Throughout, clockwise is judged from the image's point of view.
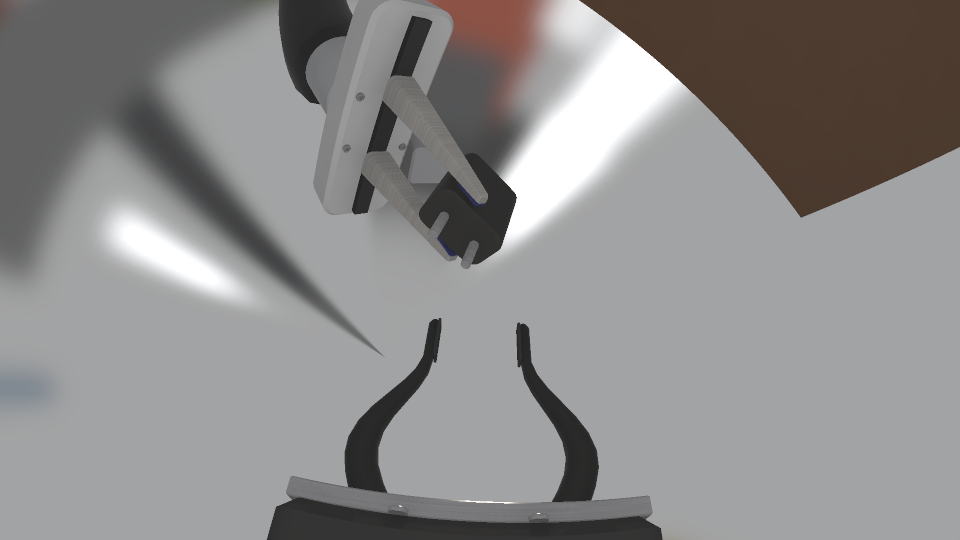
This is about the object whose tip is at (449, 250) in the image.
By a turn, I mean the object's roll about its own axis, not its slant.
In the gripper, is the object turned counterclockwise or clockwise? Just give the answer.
clockwise

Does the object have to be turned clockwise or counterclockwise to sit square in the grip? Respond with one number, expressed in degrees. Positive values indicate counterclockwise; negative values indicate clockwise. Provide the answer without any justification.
21
